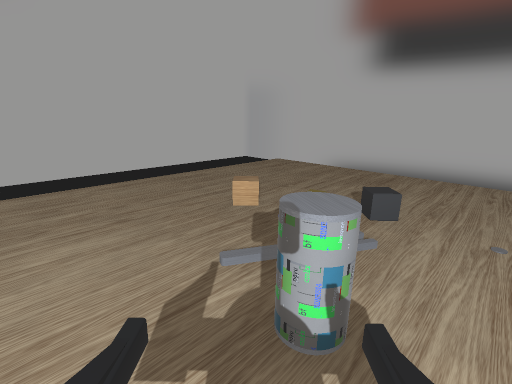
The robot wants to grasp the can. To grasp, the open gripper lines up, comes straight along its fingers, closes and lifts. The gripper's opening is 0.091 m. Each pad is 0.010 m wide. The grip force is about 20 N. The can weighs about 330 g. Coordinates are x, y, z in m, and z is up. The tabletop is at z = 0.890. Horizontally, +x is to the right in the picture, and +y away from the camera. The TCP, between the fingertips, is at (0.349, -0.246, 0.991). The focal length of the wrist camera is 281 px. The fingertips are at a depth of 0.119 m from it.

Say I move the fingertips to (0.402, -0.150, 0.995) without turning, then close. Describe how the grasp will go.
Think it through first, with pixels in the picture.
Open fingertips: (266, 232) and (387, 235)
Their height above the table: 0.105 m
Way in: clear.
The fingers overlap it by 0.007 m from their tips.
They meet a corner or a slope.
That's too steep for friction to hold.
Answer: It slips out as the fingers close.
